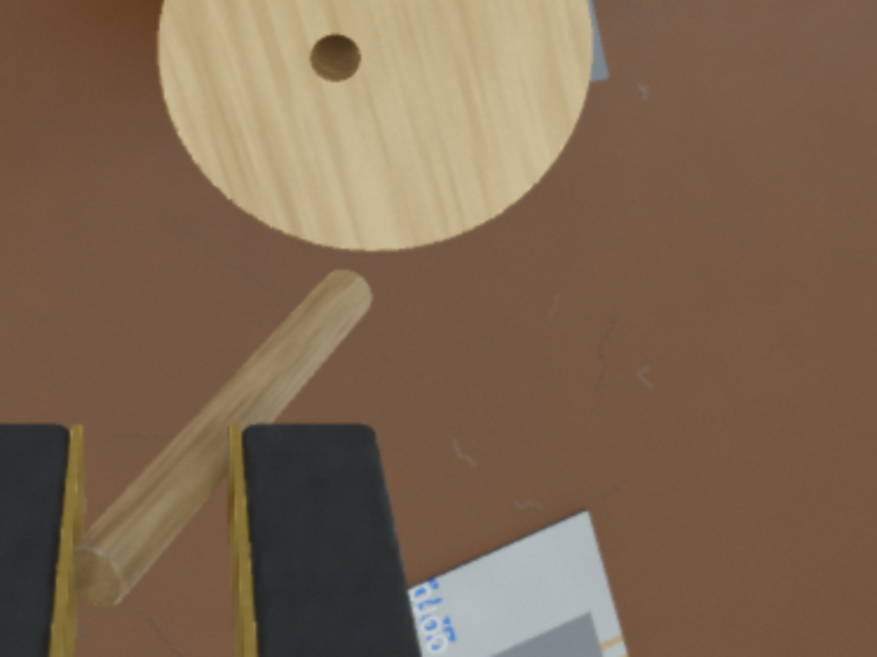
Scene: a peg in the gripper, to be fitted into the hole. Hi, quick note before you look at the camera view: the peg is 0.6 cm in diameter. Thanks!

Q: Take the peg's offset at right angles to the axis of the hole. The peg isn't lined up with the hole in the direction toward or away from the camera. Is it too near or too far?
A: Too far
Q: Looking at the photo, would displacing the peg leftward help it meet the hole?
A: Yes
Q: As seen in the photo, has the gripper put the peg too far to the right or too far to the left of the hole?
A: It has put it too far to the right.
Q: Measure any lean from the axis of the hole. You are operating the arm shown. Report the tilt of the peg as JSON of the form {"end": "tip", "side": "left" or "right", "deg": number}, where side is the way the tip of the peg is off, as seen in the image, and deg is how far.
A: {"end": "tip", "side": "right", "deg": 20}
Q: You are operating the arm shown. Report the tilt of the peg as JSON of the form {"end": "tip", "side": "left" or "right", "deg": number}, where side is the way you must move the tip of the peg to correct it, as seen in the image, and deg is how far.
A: {"end": "tip", "side": "left", "deg": 20}
